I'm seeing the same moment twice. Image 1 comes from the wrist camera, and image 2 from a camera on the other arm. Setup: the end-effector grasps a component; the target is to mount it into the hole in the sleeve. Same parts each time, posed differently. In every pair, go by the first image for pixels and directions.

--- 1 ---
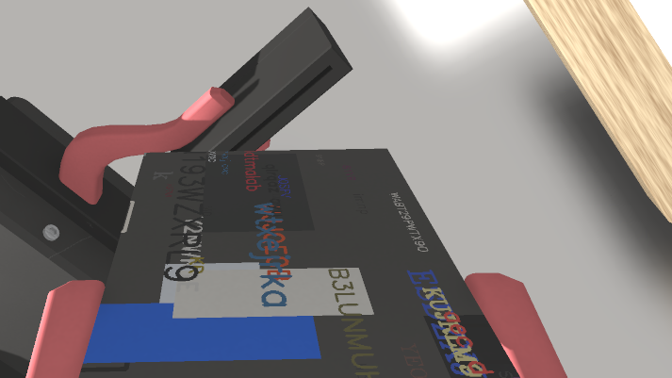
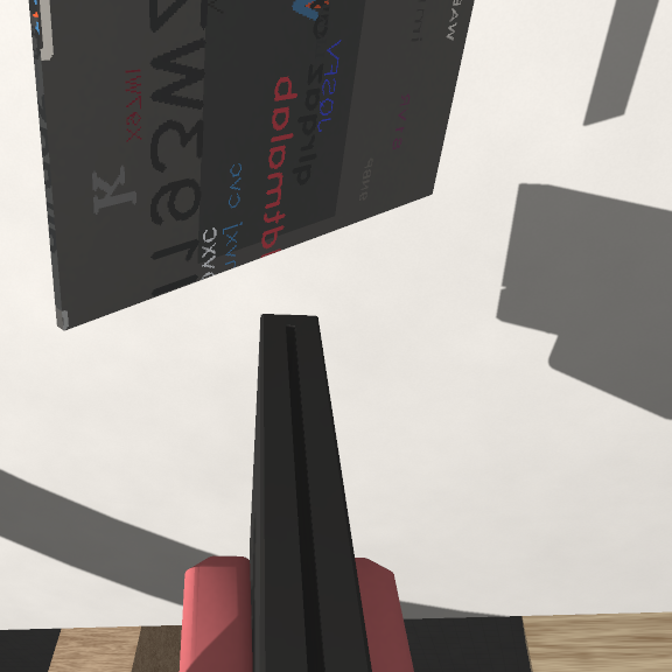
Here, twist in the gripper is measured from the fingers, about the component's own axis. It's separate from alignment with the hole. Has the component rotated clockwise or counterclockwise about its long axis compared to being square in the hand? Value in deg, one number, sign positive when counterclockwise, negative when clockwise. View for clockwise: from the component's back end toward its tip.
0
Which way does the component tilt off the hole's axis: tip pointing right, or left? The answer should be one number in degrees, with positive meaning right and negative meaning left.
-1
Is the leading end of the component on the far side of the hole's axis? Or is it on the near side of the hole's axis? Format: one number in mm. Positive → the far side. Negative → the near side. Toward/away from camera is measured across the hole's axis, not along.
-5
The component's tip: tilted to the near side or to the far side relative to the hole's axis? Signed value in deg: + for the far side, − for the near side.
-2
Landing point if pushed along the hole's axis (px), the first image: [262, 115]
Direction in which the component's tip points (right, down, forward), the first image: [-0.01, -0.40, 0.92]

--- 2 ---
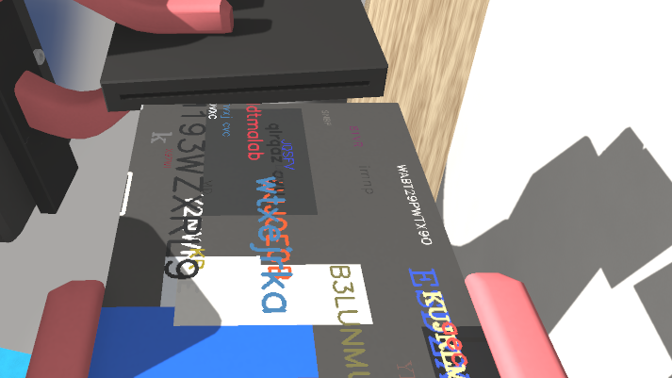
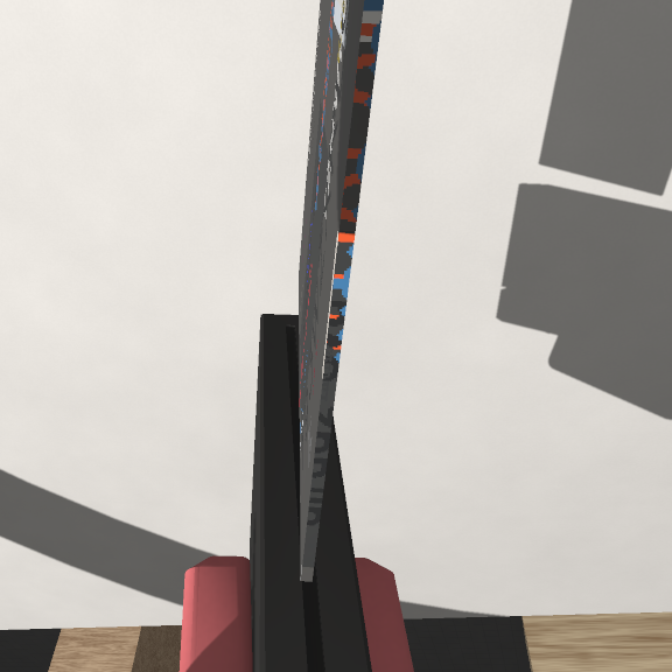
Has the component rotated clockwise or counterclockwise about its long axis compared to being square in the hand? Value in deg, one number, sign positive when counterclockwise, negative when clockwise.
0
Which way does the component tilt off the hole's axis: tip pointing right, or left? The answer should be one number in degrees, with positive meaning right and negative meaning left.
1
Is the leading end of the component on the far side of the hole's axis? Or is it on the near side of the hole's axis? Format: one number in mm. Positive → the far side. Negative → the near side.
1
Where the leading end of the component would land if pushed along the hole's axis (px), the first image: [267, 90]
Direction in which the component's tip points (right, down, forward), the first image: [-0.01, -0.64, 0.77]

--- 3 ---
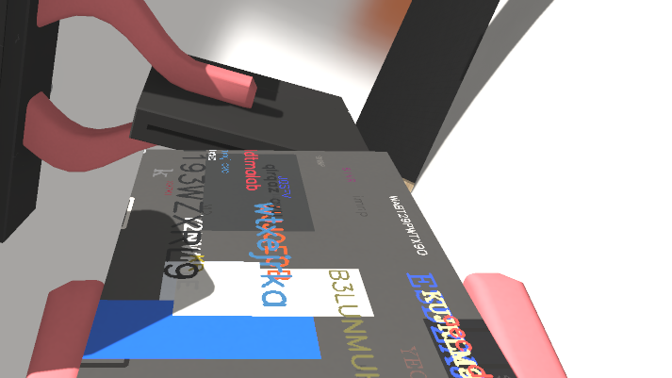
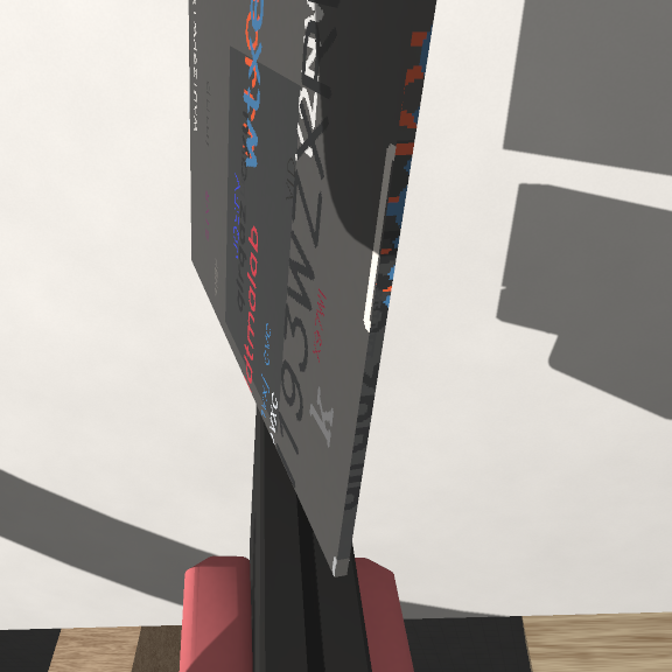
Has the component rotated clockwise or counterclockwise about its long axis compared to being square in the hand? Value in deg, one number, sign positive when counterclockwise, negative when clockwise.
-2
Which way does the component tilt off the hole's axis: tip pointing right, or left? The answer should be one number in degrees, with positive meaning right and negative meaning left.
0
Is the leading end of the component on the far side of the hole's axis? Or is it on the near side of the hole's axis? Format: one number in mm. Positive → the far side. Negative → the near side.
-6
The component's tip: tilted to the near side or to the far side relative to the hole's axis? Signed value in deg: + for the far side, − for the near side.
0
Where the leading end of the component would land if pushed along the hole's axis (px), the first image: [263, 131]
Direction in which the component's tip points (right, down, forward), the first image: [-0.01, -0.40, 0.92]

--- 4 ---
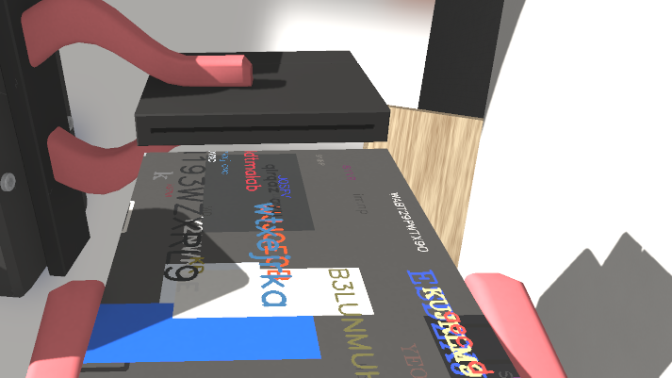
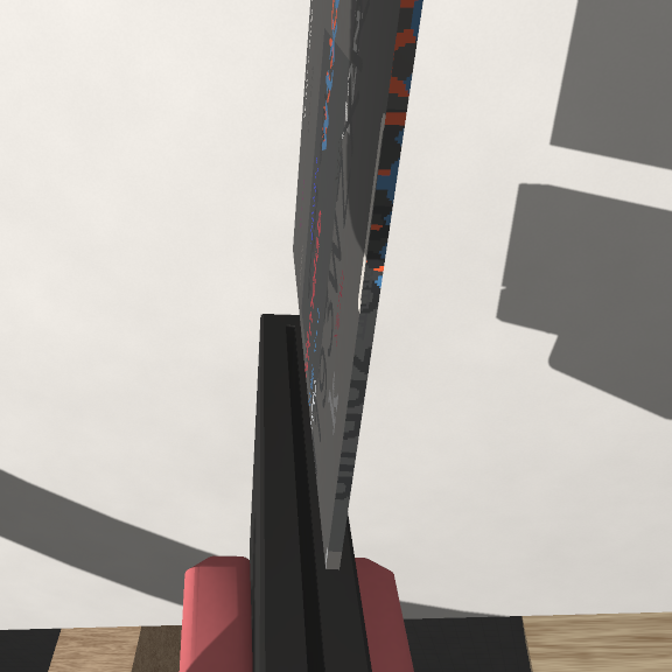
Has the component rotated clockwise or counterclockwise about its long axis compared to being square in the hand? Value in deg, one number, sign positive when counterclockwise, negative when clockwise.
0
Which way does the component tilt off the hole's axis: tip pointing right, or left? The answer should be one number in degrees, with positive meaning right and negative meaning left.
0
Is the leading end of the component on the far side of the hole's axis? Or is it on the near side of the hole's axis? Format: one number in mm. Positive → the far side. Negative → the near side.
0
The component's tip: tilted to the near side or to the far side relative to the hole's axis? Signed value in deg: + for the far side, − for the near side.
0
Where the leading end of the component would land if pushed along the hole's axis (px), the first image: [262, 128]
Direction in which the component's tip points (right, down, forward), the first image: [-0.01, -0.40, 0.92]

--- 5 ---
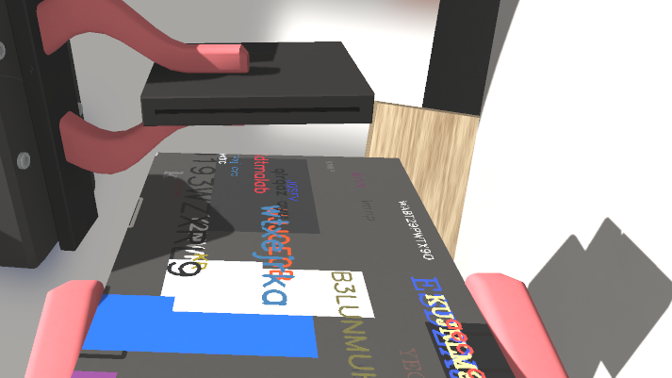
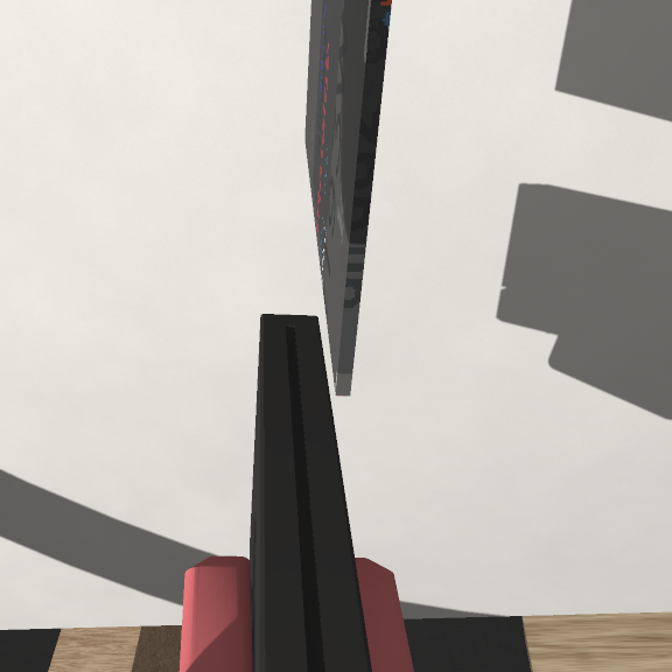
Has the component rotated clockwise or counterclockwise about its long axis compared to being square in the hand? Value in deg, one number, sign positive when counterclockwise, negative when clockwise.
-1
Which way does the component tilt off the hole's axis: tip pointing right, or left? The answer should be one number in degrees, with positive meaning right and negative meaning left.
2
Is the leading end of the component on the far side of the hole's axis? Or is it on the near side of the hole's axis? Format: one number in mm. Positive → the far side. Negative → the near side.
1
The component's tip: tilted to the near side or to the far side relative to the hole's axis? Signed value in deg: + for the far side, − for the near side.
2
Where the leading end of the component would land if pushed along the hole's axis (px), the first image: [269, 111]
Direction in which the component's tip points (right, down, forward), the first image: [0.04, -0.37, 0.93]

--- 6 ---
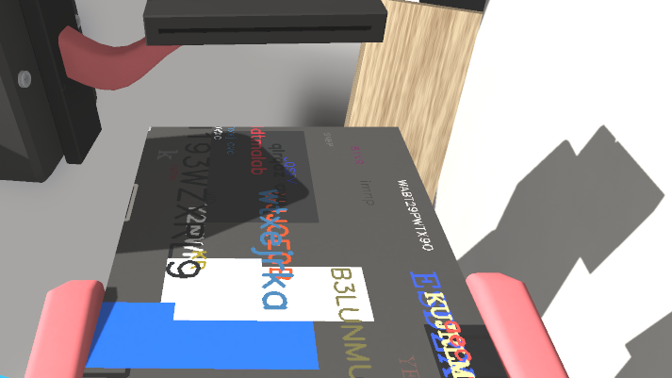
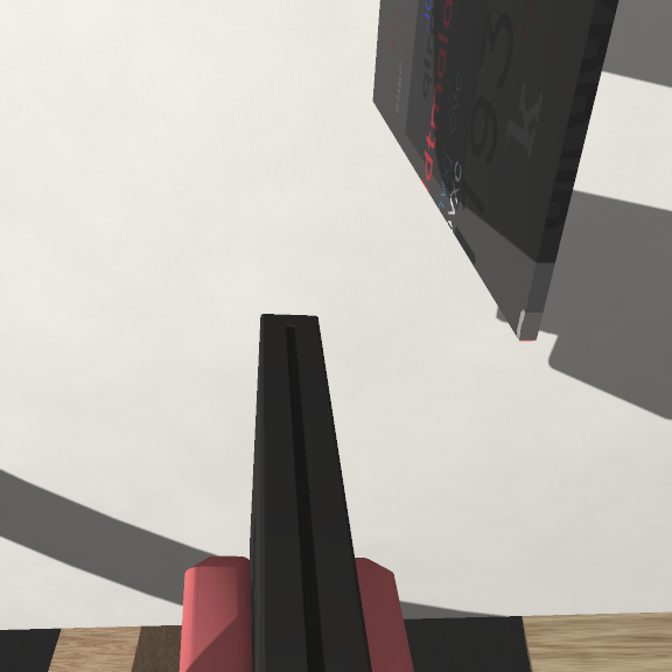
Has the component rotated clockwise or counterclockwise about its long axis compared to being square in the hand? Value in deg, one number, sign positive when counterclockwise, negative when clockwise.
0
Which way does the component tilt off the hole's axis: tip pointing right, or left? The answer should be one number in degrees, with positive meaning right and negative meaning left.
1
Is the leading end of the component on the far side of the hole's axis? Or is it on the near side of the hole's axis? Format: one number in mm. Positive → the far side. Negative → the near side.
8
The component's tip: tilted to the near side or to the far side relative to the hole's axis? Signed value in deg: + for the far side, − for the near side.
3
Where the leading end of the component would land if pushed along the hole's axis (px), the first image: [264, 58]
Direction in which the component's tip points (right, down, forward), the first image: [0.02, -0.52, 0.85]
